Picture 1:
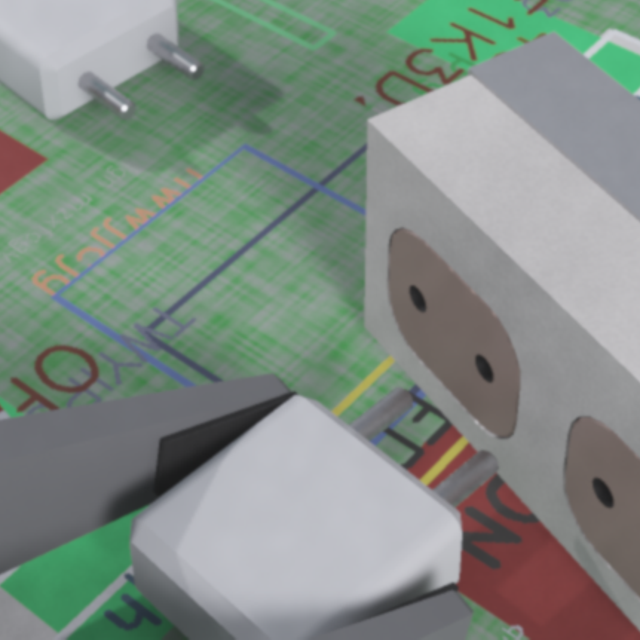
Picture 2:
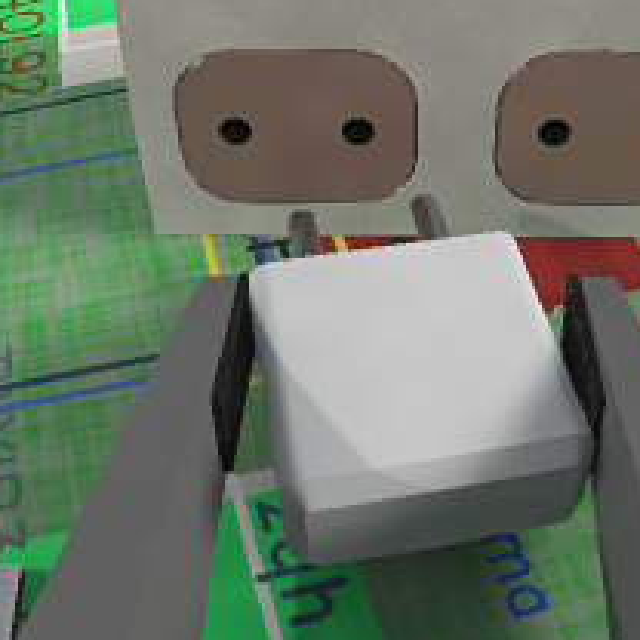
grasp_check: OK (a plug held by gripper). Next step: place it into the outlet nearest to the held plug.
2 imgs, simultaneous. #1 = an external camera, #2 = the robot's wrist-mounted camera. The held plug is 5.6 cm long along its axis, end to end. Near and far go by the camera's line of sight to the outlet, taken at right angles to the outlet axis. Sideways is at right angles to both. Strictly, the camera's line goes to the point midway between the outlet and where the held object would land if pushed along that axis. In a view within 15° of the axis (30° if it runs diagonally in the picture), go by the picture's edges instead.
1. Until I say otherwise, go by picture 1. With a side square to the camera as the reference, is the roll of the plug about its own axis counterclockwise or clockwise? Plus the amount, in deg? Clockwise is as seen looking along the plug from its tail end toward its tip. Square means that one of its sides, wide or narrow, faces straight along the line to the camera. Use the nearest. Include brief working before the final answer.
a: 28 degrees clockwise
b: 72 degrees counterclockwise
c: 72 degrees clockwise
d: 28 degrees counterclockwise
Across its tip, its midline runs from (396, 389) to (500, 466)
Square to the camera, that would run from (403, 372) to (492, 482)
So it's rolled about 28° counterclockwise
Answer: d
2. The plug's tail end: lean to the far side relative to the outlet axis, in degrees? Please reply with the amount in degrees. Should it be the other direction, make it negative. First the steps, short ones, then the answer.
If it were straight, the plug would be seen about 66° from end-on
It's seen about 60° from end-on
Its tail end leans 66 - 60 = 6° to the near side, so its tip points to the far side
Answer: -6
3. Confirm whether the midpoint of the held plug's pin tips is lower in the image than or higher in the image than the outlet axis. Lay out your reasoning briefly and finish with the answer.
Tip at (447, 427), outlet at (450, 332)
Gap along the axis ≈ 7.7 mm
Pushed straight in, it lands at (484, 408)
Its miss has a component of 82.4 px toward the bottom of the picture
Scale that way ≈ 6.0 px/mm
Offset = 82.4 / 6.0 = 13.7 mm
Answer: lower
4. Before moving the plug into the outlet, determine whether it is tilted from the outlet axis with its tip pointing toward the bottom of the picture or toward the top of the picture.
up
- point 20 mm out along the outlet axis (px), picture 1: (352, 381)
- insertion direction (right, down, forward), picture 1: [0.86, -0.35, 0.36]
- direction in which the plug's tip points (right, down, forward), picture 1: [0.74, -0.46, 0.49]
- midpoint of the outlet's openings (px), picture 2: (296, 131)
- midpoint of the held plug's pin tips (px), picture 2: (362, 210)
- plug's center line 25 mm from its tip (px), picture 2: (393, 329)
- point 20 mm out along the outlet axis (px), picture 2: (284, 218)
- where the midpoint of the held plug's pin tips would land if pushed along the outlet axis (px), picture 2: (364, 178)
